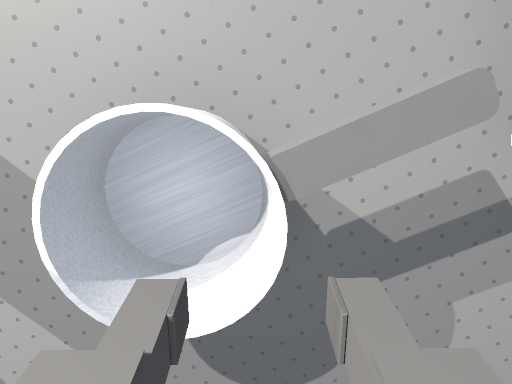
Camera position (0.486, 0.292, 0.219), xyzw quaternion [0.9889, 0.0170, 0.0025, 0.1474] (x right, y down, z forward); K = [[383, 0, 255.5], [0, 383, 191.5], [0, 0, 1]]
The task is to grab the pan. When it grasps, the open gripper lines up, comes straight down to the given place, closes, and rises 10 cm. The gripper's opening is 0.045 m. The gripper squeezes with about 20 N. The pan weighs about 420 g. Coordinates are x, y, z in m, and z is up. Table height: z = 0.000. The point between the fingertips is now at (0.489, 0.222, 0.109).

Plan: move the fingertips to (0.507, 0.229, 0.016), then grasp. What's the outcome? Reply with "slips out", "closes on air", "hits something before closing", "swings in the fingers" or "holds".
holds

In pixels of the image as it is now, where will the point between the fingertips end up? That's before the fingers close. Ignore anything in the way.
(289, 194)
